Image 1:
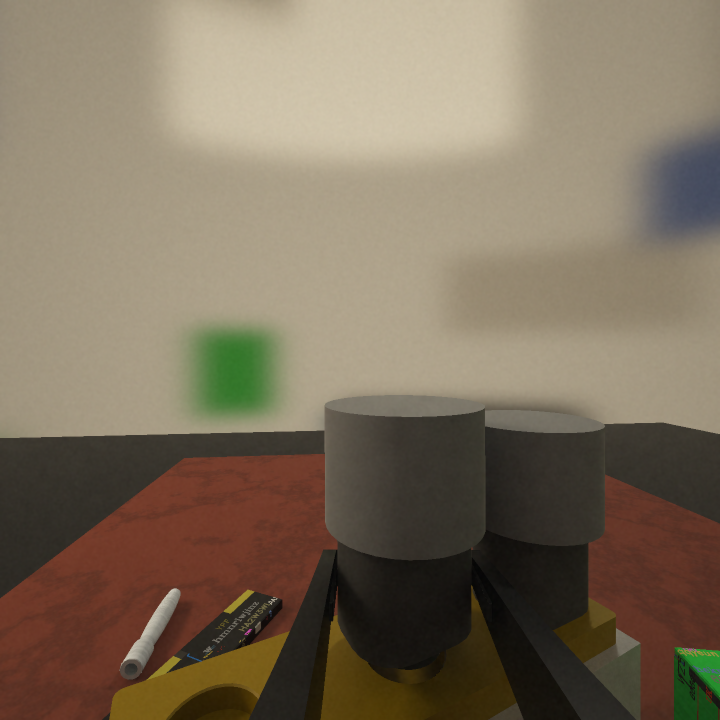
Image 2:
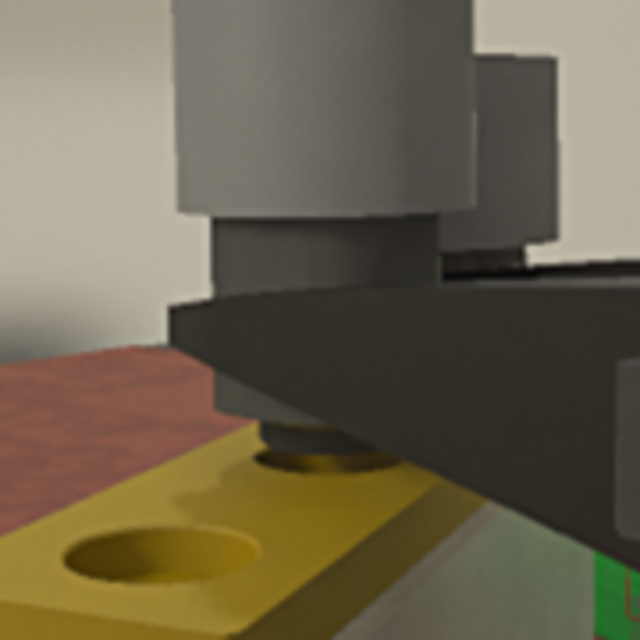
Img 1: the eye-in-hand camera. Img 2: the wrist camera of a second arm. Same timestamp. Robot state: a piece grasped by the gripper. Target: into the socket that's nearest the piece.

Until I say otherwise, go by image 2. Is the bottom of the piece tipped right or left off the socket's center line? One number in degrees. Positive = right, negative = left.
0
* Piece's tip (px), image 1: [403, 639]
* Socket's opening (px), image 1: [404, 647]
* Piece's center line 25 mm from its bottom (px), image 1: [403, 565]
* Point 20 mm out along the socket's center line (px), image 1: [404, 589]
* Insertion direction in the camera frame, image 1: [0.00, 1.00, 0.01]
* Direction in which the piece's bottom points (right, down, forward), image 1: [0.01, 1.00, 0.01]
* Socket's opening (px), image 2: [330, 456]
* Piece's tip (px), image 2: [330, 439]
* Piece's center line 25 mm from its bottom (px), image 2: [327, 300]
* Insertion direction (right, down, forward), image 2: [0.02, 1.00, 0.06]
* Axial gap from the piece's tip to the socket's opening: 3.0 mm
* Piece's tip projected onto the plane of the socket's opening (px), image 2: [330, 456]
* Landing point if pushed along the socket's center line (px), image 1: [403, 648]
